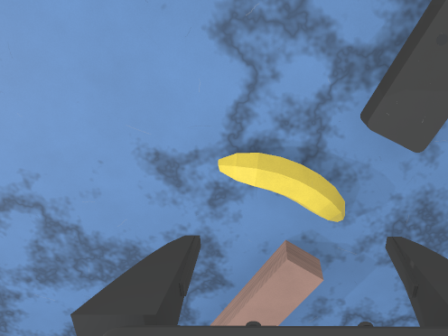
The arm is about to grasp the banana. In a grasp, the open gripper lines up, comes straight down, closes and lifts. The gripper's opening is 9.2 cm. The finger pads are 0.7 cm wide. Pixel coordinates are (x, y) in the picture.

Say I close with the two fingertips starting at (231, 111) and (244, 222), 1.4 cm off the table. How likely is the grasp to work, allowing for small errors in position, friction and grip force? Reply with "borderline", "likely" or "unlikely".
borderline
